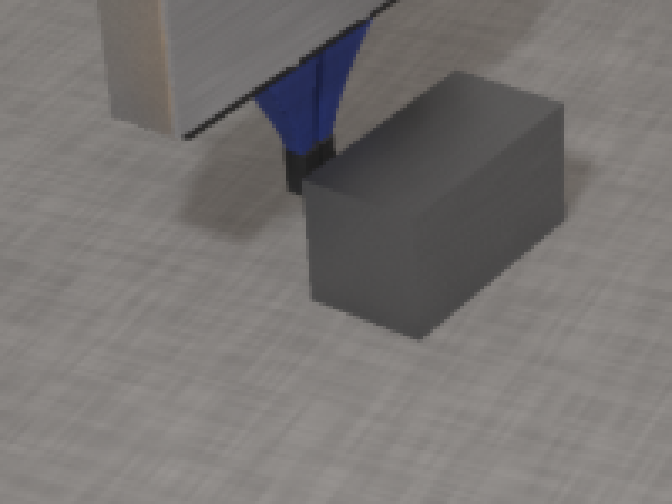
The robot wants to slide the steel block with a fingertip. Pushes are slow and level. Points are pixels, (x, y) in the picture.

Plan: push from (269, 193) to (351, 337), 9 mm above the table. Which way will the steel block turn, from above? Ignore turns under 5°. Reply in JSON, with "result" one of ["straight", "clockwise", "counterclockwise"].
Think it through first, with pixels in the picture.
In the picture, it goes mostly down.
The center of mass is at (438, 200). Projected to the push's height, it's at (440, 234).
The push's line passes left of the center of mass.
Pushing down, left of the center of mass, turns it counterclockwise.
Answer: {"result": "counterclockwise"}
